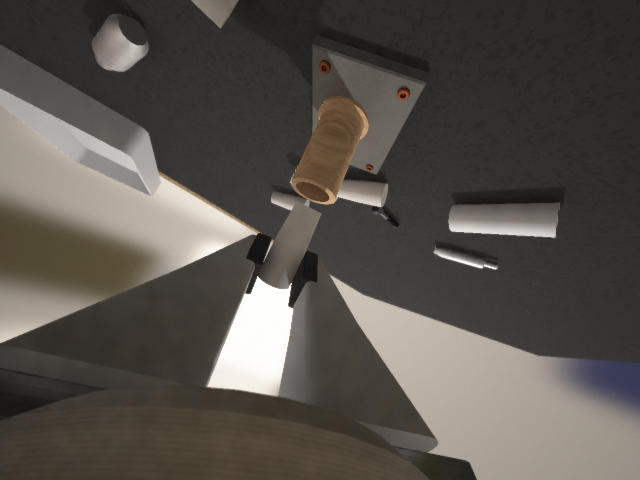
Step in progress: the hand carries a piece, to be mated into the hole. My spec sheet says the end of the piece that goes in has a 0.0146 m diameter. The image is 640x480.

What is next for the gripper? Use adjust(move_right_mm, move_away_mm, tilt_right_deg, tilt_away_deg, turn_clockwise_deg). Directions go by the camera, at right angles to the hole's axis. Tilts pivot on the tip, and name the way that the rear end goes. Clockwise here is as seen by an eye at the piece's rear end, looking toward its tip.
adjust(-1.1, -4.5, 3, -20, 0)
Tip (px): [309, 207]
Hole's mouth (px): [312, 192]
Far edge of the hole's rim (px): [310, 198]
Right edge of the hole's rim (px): [328, 199]
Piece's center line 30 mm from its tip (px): [279, 268]
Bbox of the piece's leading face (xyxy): [296, 201, 321, 213]
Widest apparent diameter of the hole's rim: 36 px
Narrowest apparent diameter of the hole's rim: 14 px
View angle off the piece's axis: 90°
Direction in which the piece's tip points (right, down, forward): [0.45, -0.89, -0.11]
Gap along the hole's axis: 5.0 mm
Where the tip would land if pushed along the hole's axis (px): [313, 197]
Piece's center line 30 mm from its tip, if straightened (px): [281, 272]
